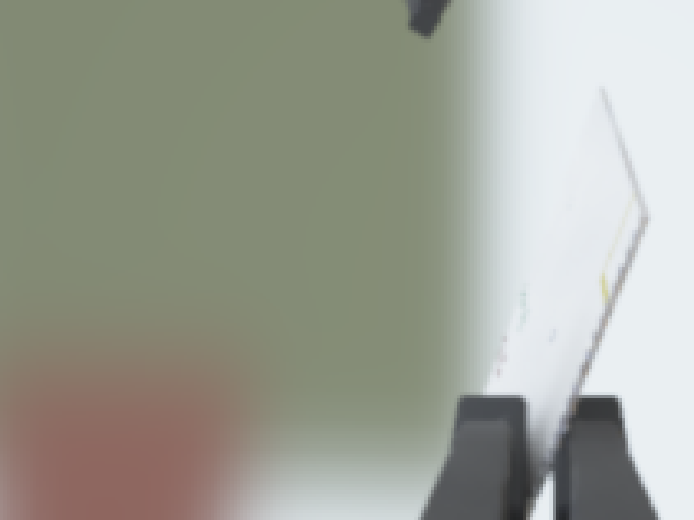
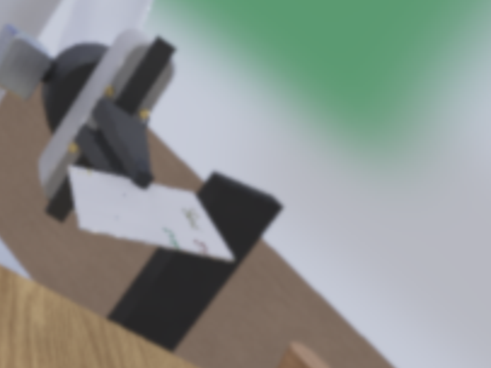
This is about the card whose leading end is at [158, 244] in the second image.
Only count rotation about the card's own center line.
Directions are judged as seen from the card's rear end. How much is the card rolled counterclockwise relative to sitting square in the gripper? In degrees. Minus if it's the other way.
-19.9

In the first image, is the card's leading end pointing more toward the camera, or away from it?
Away

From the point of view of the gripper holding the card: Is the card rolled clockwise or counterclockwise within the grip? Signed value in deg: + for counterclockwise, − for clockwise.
-19.9
